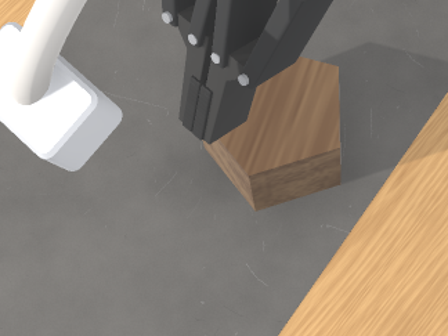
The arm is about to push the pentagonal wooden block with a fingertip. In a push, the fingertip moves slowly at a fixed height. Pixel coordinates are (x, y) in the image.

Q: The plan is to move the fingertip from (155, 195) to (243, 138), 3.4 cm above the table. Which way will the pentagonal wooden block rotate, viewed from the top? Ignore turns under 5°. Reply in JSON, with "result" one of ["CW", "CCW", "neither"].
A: {"result": "neither"}
